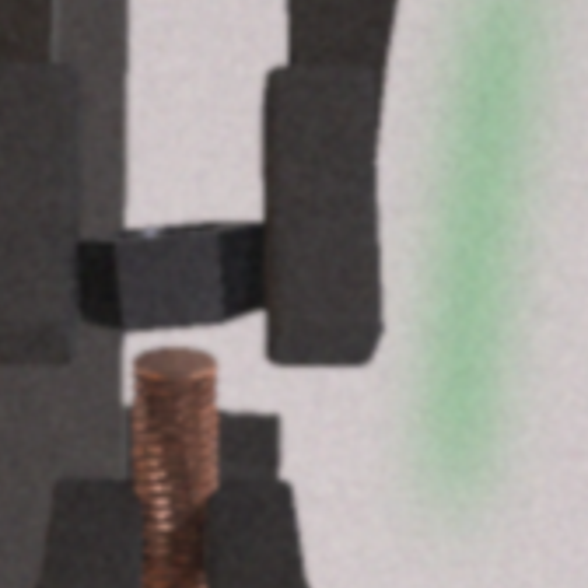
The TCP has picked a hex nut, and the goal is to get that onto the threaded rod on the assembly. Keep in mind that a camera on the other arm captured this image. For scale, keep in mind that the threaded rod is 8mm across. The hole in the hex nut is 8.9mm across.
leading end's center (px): [175, 318]
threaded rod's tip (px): [174, 359]
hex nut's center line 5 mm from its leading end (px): [169, 253]
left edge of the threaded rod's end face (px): [131, 359]
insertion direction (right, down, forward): [-0.01, 0.90, 0.43]
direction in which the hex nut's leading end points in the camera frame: [0.09, 0.96, 0.27]
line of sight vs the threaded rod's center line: 71°
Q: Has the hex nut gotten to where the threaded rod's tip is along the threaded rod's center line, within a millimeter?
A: no
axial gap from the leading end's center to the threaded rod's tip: 0.0078 m
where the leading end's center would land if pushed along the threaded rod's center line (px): [175, 410]
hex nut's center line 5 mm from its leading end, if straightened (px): [175, 255]
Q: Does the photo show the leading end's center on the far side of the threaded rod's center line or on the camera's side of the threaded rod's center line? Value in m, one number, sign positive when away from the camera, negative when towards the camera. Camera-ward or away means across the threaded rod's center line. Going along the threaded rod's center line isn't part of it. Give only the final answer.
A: -0.0124
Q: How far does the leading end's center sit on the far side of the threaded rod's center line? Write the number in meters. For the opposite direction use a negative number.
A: -0.0124
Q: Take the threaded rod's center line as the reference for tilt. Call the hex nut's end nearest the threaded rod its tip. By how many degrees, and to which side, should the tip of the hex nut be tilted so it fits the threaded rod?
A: 6° to the left
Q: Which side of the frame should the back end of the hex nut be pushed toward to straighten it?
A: Right
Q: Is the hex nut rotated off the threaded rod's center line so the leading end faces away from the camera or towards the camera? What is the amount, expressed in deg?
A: 10° towards
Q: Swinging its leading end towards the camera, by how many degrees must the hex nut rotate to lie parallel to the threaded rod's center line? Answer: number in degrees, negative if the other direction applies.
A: -10
